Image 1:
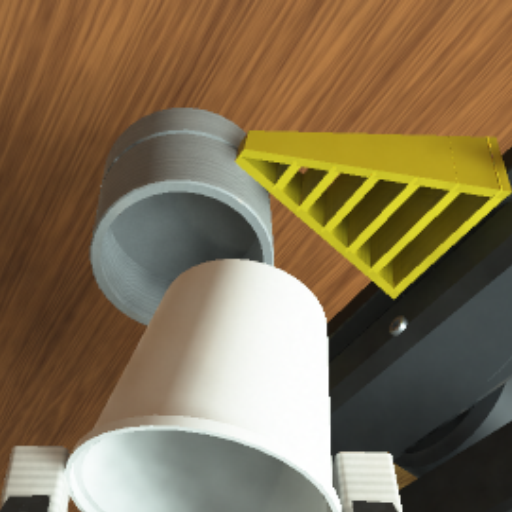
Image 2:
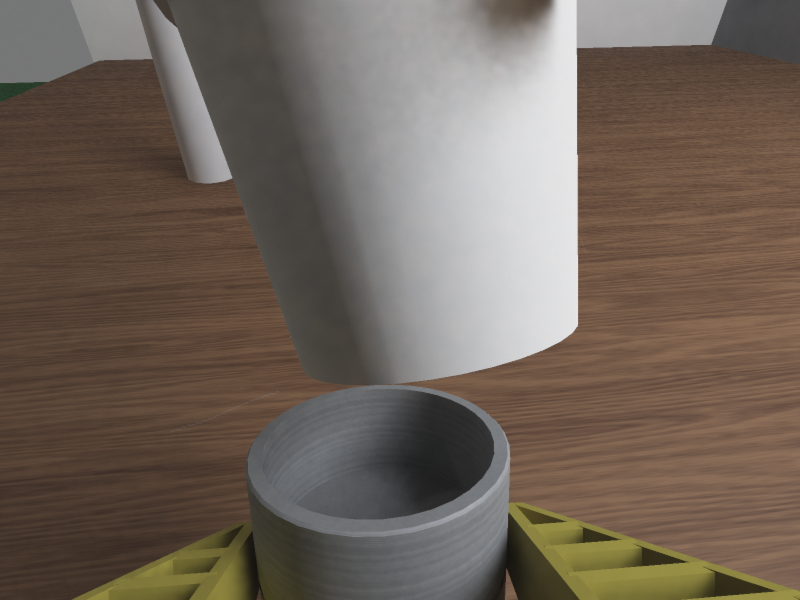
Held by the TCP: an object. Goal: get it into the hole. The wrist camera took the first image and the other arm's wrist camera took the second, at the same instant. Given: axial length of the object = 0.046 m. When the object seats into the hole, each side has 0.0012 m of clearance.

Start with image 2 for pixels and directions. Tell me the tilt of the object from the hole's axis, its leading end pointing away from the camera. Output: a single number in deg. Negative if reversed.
-6
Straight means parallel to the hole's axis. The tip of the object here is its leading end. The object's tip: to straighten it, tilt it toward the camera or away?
Away, by 6°.
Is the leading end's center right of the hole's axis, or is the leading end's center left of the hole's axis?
right
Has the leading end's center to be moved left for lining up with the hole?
yes
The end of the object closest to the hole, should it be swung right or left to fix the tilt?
It should be swung left.
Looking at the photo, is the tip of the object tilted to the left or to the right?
To the right.
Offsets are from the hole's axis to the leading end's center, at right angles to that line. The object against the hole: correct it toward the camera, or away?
away
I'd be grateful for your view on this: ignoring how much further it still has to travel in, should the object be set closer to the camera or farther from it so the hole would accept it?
farther
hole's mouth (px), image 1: x=182, y=265
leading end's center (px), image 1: x=243, y=325
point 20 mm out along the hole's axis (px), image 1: x=179, y=323
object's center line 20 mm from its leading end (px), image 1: x=226, y=397
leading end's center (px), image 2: x=435, y=335
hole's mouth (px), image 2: x=378, y=438
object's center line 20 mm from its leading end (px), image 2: x=408, y=184
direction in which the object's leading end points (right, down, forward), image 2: [0.19, 0.97, 0.13]
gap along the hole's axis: 21.3 mm
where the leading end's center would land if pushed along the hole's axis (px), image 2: x=437, y=476
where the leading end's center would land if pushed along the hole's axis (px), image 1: x=241, y=262
